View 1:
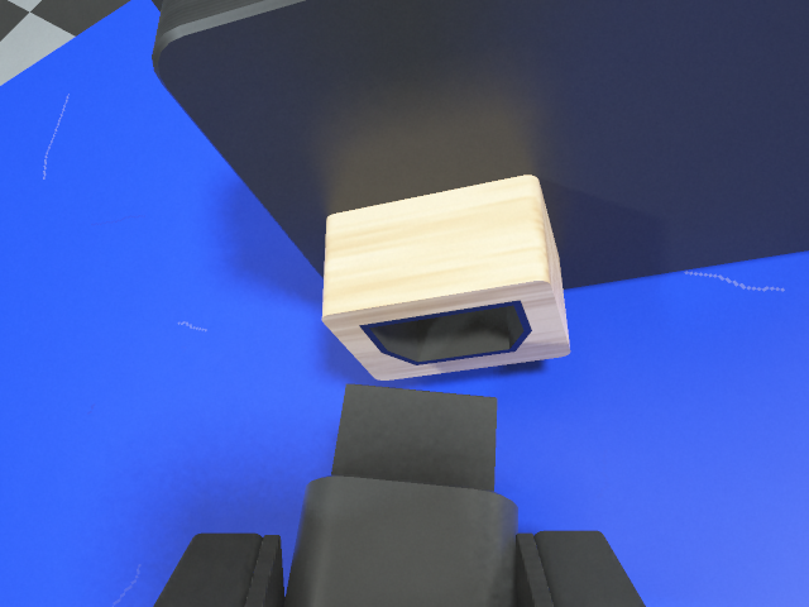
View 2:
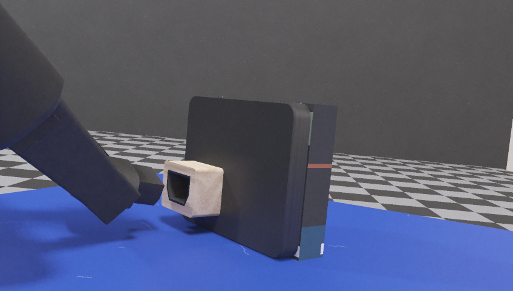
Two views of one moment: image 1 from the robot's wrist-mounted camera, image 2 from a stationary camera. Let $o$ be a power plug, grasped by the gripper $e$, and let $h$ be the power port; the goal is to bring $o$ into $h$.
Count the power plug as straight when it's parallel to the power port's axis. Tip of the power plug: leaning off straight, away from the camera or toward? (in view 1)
Away

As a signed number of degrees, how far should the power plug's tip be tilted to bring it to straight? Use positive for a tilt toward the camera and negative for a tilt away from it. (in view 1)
+7.6°

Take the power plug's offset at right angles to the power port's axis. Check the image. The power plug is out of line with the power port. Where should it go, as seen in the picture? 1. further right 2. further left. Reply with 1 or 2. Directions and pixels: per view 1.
1

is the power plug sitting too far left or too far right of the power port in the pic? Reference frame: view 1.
too far left

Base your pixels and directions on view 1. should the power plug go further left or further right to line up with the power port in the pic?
further right

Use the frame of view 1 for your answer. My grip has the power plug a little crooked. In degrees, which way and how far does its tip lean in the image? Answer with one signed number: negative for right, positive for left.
-5.9°

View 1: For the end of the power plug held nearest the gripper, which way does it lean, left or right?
left

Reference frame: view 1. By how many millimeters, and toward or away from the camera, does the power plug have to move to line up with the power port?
1.6 mm toward the camera.

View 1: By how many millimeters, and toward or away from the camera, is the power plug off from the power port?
1.6 mm away from the camera.

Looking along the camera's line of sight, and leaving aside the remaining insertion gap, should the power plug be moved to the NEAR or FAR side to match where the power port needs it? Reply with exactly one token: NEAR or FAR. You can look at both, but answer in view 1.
NEAR

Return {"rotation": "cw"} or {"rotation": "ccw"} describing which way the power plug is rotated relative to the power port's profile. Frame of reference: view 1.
{"rotation": "cw"}

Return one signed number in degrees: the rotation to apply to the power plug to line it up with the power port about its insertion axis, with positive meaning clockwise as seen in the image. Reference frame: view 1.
-18.2
